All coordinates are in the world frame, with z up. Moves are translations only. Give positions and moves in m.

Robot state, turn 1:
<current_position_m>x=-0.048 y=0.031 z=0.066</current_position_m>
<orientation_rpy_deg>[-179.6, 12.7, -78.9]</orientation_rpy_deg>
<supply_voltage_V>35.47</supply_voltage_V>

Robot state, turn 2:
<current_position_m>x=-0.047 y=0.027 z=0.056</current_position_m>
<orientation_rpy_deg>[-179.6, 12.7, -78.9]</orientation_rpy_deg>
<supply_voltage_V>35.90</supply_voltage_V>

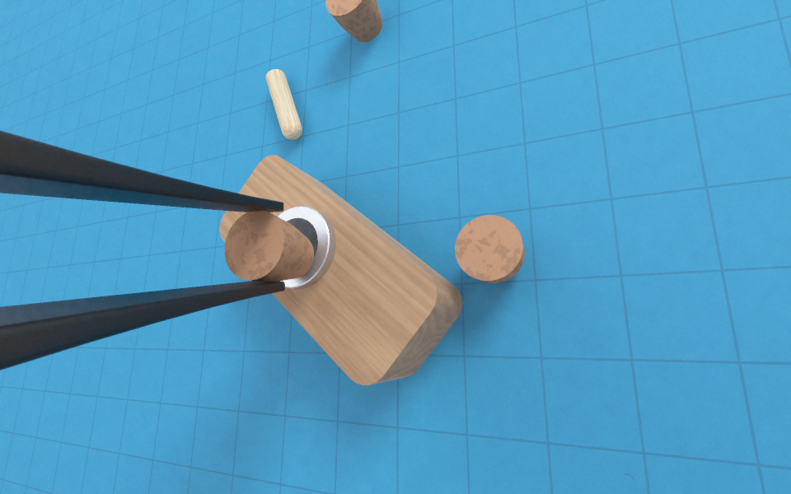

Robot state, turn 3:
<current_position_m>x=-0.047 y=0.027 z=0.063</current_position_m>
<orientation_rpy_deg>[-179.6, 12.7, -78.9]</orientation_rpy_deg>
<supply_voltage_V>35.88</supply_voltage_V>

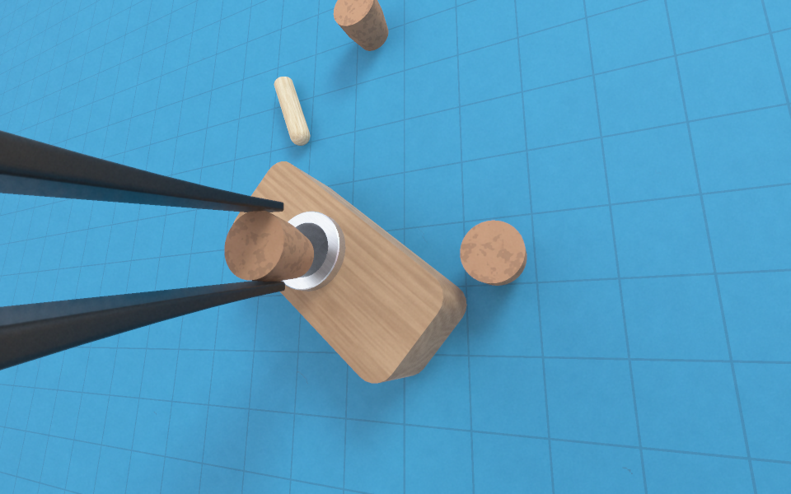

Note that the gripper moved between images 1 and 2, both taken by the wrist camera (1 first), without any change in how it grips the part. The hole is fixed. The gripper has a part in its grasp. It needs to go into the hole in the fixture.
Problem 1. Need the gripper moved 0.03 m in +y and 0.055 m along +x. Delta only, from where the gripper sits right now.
x=0.055 y=0.030 z=0.000

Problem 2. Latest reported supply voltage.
35.88 V

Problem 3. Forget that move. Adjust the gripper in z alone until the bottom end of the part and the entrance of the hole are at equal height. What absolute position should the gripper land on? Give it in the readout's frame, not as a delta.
x=-0.047 y=0.027 z=0.054

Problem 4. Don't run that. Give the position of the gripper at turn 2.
x=-0.047 y=0.027 z=0.056
